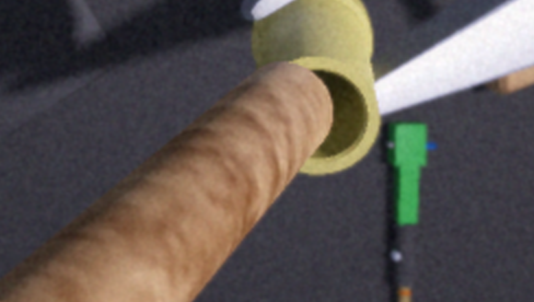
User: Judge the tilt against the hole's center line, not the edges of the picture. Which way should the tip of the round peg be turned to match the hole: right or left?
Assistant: Left
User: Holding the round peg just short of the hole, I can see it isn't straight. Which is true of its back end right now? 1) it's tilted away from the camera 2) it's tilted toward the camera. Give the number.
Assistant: 2
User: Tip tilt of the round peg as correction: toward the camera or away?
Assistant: As correction, the tip should be tilted 6° toward the camera.
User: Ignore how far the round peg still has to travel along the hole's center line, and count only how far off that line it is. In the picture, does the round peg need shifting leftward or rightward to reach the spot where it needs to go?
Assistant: It needs shifting rightward.
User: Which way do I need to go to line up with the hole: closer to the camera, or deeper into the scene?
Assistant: Deeper into the scene.
